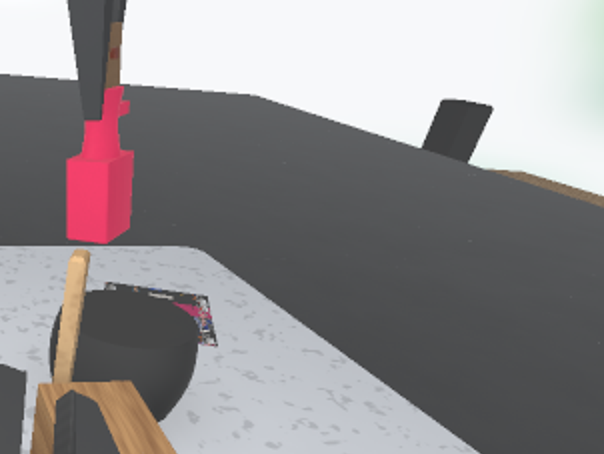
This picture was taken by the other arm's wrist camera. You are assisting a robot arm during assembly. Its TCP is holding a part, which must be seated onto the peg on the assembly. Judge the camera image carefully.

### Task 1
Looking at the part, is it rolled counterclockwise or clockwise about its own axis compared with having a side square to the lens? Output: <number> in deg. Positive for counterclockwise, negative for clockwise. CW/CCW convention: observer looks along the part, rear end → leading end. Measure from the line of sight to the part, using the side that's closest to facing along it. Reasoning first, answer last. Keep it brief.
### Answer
Across its leading end, its midline runs from [79, 230] to [118, 235]
Square to the camera, that would run from [77, 233] to [120, 233]
So it's rolled about 25° clockwise
Answer: -25

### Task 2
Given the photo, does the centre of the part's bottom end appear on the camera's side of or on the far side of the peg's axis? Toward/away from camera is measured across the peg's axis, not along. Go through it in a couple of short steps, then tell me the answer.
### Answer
Leading end at [98, 233], peg at [80, 252]
Gap along the axis ≈ 4.3 mm
Pushed straight on, it lands at [97, 245]
Its miss has a component of 9.1 px away from the camera
Scale that way ≈ 0.97 px/mm
Offset = 9.1 / 0.97 = 9.4 mm
Answer: far side

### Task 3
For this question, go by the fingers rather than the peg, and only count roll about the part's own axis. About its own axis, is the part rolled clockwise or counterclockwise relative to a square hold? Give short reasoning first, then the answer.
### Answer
Across its leading end, its midline runs from [79, 230] to [118, 235]
Square in the fingers, that would run from [77, 232] to [120, 233]
So it's rolled about 18° clockwise
Answer: clockwise

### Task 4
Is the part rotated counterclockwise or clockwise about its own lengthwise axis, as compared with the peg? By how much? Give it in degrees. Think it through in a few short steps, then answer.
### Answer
Across its leading end, its midline runs from [79, 230] to [118, 235]
Matched to the peg, that would run from [77, 232] to [120, 233]
So it's rolled about 18° clockwise
Answer: 18° clockwise

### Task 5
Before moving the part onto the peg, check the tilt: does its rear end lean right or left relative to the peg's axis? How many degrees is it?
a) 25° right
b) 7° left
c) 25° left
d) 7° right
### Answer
b

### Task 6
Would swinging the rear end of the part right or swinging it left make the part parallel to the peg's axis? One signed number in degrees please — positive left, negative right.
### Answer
-7

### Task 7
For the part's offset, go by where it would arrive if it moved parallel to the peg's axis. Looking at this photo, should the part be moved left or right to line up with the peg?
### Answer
It should be moved left.
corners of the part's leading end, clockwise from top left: [66, 239], [92, 223], [130, 227], [106, 244]
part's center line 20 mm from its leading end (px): [100, 170]
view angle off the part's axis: 73°
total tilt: 7°
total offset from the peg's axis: 10.7 mm
